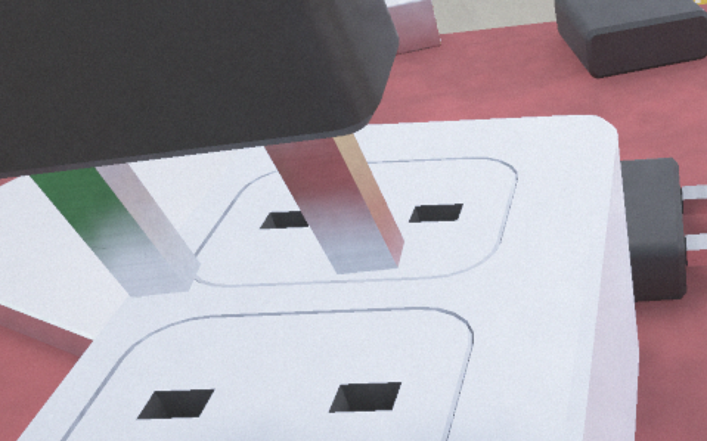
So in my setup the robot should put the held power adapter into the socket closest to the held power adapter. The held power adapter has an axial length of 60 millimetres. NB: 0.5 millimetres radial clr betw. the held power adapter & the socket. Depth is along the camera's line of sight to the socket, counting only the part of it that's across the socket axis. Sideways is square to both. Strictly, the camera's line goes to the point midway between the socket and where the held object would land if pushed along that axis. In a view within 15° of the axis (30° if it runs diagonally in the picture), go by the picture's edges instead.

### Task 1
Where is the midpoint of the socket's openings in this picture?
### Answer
(270, 400)
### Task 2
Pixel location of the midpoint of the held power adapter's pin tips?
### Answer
(270, 272)
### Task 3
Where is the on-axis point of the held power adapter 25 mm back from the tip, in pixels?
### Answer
(119, 42)
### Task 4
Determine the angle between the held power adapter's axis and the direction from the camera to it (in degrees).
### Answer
55.8°
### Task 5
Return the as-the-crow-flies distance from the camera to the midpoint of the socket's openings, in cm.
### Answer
11.4 cm
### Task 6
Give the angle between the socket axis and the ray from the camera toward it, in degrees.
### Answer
54.7°
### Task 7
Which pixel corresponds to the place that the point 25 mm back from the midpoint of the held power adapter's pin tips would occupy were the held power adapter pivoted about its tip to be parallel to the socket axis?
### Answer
(162, 17)
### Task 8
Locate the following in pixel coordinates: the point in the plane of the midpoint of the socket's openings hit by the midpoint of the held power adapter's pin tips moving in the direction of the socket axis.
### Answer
(321, 394)
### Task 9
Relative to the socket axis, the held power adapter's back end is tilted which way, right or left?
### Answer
Left
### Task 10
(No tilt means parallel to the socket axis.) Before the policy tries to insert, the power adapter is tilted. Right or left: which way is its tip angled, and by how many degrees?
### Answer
Right, 8.8 degrees
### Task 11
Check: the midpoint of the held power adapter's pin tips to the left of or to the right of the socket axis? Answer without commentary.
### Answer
Right
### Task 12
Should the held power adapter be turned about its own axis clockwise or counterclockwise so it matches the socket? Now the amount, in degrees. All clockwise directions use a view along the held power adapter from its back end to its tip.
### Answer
0.0°
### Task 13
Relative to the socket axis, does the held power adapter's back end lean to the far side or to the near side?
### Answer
Near side
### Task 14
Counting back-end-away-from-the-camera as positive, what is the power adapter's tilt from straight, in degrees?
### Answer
-5.8 degrees
